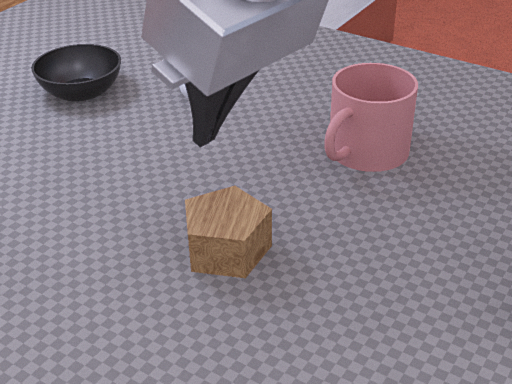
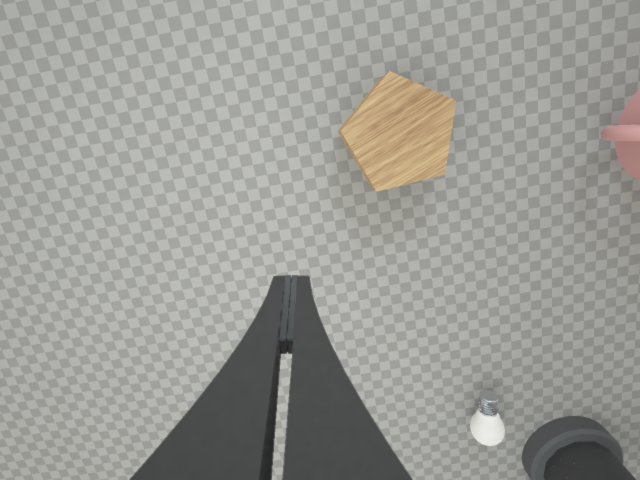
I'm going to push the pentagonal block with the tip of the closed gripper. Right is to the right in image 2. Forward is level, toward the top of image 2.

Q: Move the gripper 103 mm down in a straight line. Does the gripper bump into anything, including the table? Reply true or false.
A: false
